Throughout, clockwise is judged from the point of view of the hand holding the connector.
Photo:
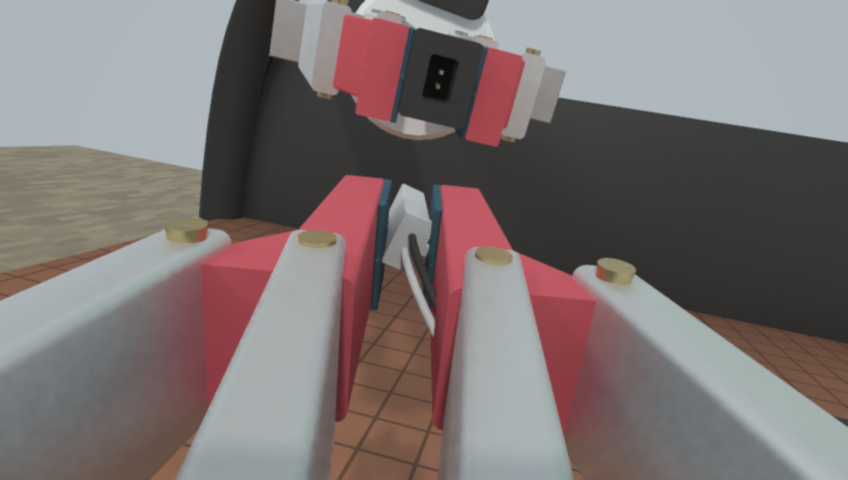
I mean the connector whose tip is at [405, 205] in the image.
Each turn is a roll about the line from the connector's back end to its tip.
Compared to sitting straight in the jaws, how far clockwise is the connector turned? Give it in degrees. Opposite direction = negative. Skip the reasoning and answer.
21
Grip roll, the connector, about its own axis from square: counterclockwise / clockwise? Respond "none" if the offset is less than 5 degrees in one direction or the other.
Clockwise
